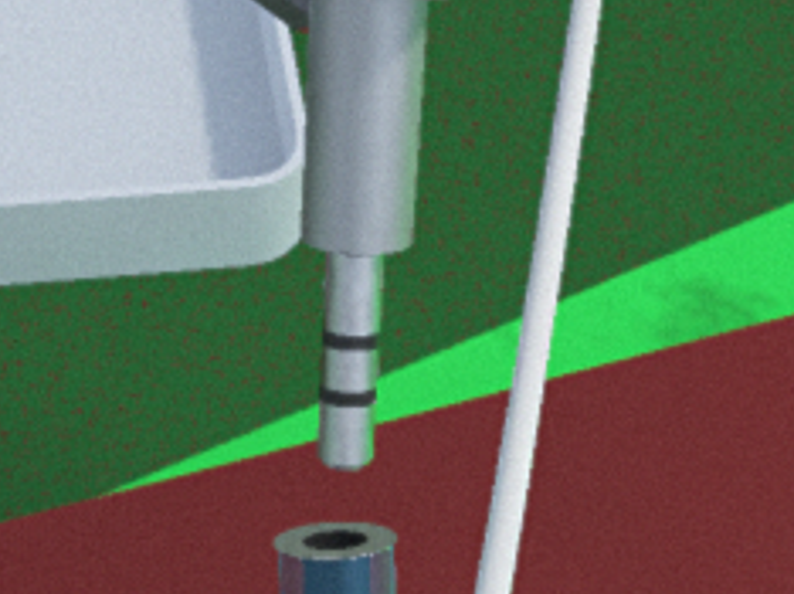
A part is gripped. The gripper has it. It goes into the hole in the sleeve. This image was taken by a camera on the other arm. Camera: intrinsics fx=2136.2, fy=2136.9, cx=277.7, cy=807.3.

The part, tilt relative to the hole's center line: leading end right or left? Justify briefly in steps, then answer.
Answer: Leading end at (344, 463)
20 mm back along its center line: (361, 136)
If it were straight, that would be at (331, 132)
The difference has a component of 29.9 px right
At about 17.08 px/mm, that's 29.9 / 17.08 = 1.8 mm
Its back end leans asin(1.8 / 20) = 5° that way, so its leading end points left
So: left

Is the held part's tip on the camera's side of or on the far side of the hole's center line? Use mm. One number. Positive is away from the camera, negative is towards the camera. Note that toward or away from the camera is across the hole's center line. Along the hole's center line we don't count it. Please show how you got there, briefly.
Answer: Leading end at (344, 463), hole at (335, 540)
Gap along the axis ≈ 4.7 mm
Pushed straight in, it lands at (347, 535)
Its miss has a component of 5.0 px away from the camera
Scale that way ≈ 4.67 px/mm
Offset = 5.0 / 4.67 = 1.1 mm
So: 1.1

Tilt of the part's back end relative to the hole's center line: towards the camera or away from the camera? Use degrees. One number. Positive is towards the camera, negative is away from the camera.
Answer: 5
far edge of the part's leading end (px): (344, 457)
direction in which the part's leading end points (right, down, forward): [-0.04, 0.88, 0.48]
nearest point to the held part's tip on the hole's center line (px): (332, 468)
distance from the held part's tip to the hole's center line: 1.3 mm
